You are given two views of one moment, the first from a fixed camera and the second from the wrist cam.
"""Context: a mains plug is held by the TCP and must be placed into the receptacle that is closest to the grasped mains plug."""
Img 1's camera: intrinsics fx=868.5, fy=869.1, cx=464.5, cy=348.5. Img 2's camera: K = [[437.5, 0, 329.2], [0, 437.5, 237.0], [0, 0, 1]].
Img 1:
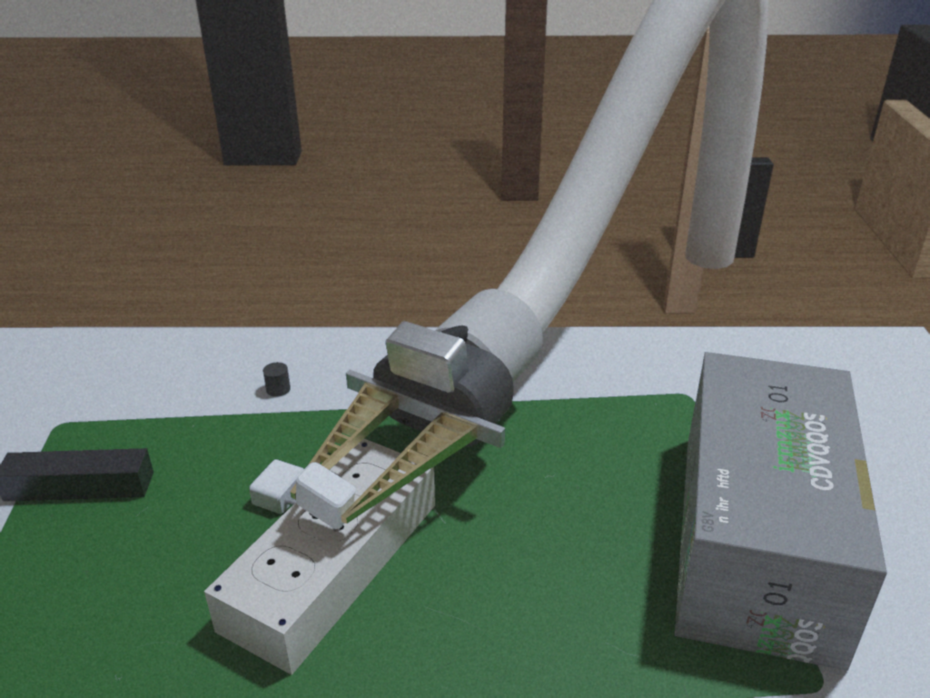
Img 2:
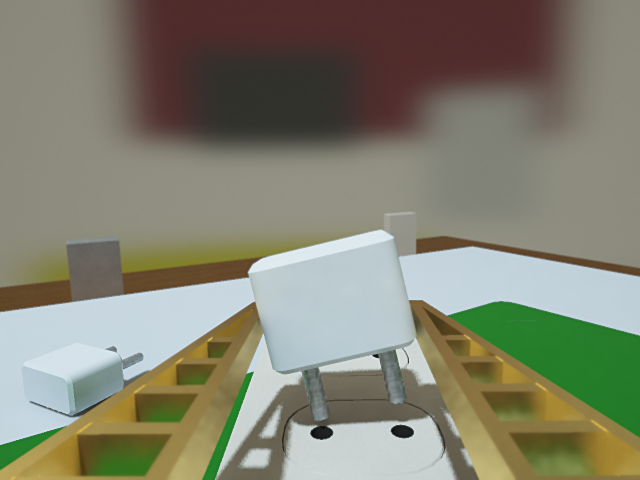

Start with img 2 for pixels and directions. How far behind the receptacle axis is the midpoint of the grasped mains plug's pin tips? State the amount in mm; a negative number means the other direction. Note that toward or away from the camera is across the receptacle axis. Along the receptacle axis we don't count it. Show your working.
Img 2: tip at (360, 409), receptacle at (362, 432)
Img 1: tip at (324, 521), receptacle at (327, 521)
Let g be the gap along the axis, d the offset away from img 2's camera, and s the offset to the right in img 2
s ≈ -0.4 mm
In img 2 it looks 5.0 mm out along the axis: 0.84 g + 0.54 d = 5.0
In img 1 it looks 0.7 mm out along the axis: 0.71 g - 0.48 d + 0.52 s = 0.7
Solving: g = 3.7 mm, d = 3.5 mm
So: +3.5

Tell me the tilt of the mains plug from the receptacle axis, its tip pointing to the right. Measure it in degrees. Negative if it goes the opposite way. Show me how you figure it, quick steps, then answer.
Tip at (360, 409)
30 mm back along its center line: (330, 290)
If it were straight, that would be at (359, 289)
The difference has a component of 29.1 px to the left
At about 4.25 px/mm, that's 29.1 / 4.25 = 6.8 mm
Its top leans asin(6.8 / 30) = 13° that way, so its tip points to the right
So: +13

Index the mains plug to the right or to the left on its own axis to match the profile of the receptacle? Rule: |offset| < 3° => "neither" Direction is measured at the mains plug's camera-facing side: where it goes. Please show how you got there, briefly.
Across its tip, its midline runs from (313, 419) to (407, 398)
Matched to the receptacle, that would run from (313, 420) to (406, 398)
So it's rolled about 1° to the left
So: neither

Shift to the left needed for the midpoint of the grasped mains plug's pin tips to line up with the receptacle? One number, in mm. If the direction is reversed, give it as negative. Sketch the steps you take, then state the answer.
Tip at (360, 409), receptacle at (362, 432)
Gap along the axis ≈ 3.7 mm
Pushed straight in, it lands at (360, 423)
Its miss has a component of 1.8 px to the left
Scale that way ≈ 4.19 px/mm
Offset = 1.8 / 4.19 = 0.4 mm
So: -0.4

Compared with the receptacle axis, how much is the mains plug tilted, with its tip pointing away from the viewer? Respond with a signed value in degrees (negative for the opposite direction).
-4

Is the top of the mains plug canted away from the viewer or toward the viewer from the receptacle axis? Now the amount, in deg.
away, 4°

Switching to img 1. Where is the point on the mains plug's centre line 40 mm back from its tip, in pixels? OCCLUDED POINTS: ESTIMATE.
(325, 483)

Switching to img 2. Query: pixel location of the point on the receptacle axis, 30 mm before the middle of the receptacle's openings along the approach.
(361, 309)

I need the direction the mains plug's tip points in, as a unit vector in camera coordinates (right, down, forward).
[0.24, 0.97, 0.06]

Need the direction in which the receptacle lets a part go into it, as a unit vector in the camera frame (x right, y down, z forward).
[0.01, 0.99, 0.15]

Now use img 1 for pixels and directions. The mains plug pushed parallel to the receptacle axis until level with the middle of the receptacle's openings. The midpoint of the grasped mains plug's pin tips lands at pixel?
(324, 525)

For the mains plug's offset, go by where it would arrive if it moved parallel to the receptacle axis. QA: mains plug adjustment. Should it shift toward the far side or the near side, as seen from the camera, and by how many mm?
Far side, 2.7 mm

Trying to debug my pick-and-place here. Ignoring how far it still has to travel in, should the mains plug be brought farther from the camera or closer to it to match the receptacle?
Farther
